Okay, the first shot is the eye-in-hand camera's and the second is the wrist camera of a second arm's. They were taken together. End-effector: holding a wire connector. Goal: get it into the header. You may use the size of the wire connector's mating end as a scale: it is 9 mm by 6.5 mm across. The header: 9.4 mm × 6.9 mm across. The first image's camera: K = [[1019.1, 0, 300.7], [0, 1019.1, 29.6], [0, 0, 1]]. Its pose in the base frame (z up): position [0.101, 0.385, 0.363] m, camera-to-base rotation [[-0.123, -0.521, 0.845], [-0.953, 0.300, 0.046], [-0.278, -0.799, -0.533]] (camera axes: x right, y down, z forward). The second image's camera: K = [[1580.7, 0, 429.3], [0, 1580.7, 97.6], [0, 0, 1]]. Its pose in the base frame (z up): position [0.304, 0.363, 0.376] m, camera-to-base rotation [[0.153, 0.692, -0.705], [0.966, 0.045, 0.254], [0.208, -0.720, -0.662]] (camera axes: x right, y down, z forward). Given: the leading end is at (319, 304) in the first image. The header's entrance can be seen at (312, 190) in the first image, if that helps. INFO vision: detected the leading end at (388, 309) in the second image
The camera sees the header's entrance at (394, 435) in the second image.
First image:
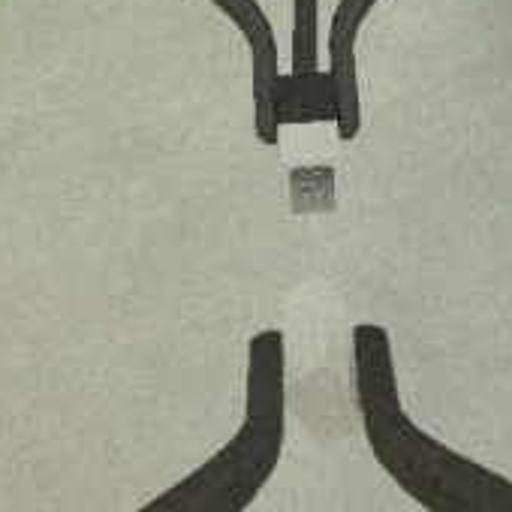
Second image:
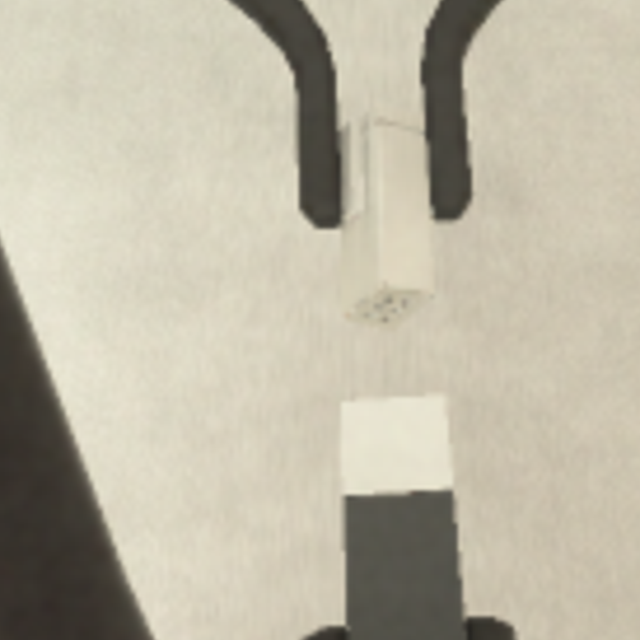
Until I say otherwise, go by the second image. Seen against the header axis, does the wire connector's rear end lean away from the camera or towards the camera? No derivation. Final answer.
Towards

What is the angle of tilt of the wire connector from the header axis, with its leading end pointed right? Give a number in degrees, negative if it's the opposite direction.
-1

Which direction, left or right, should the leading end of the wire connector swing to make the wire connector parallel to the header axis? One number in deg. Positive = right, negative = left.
1

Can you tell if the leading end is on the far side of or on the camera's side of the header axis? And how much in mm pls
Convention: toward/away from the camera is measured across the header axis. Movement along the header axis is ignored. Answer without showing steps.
Far side, 5.4 mm

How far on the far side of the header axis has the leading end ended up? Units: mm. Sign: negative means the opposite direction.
5.4

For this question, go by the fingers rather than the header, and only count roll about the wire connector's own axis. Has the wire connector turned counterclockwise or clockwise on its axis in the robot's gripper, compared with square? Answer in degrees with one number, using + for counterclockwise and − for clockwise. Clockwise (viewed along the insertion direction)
31

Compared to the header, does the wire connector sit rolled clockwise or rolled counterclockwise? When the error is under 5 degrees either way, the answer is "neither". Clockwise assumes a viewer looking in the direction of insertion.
Counterclockwise

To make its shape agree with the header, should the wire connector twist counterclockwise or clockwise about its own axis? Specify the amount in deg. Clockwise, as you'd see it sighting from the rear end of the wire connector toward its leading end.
Clockwise, 31 degrees
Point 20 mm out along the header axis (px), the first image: (318, 284)
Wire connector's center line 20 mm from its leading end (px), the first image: (322, 400)
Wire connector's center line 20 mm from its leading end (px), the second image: (382, 143)
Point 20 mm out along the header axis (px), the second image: (384, 265)
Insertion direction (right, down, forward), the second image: [0.07, 0.70, -0.71]
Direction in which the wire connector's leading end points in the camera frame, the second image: [0.05, 0.83, -0.55]
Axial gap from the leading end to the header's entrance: 18.6 mm
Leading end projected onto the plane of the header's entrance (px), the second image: (397, 467)
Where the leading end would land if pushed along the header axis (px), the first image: (313, 216)
